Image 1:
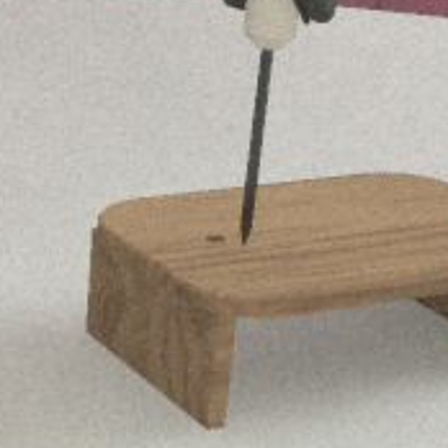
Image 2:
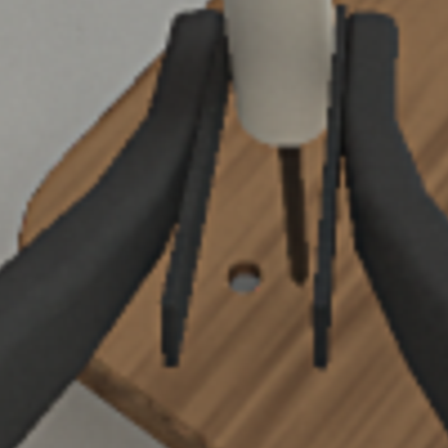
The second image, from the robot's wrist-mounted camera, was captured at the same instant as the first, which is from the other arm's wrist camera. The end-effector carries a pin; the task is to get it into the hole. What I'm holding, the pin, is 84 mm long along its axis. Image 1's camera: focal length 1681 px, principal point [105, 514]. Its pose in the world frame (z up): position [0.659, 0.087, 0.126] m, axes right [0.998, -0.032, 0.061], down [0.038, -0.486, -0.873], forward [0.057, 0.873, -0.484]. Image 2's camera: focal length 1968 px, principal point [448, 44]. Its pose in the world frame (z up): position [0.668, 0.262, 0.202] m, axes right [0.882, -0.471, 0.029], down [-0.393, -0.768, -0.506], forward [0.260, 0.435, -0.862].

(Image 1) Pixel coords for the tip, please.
[243, 245]
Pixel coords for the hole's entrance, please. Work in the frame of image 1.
[214, 238]
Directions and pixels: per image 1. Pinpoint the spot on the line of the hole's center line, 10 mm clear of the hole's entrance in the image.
[220, 174]
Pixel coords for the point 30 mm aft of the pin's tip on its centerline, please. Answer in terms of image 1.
[268, 44]
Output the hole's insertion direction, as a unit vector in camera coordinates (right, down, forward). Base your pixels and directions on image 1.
[-0.06, 0.87, 0.48]
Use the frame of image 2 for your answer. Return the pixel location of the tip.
[300, 286]
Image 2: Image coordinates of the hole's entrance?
[243, 277]
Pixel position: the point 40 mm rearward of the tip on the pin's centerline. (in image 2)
[281, 42]
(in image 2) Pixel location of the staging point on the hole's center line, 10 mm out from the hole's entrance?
[236, 229]
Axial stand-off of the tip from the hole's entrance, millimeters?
0.2 mm
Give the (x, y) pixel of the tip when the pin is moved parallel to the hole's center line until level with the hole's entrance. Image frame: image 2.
[300, 287]
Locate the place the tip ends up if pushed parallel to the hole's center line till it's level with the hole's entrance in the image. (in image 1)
[243, 246]
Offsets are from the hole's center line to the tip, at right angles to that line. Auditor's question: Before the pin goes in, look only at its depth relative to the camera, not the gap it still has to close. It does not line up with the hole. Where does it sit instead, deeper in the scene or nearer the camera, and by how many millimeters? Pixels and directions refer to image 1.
Nearer the camera, 2.7 mm
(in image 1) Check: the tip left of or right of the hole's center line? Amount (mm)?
right, 4.5 mm
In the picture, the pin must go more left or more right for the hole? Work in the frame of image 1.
More left
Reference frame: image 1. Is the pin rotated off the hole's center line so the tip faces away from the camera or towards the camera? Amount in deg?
towards, 2°
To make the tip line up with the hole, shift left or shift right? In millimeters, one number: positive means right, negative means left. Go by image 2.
-4.9
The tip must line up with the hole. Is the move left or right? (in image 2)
left
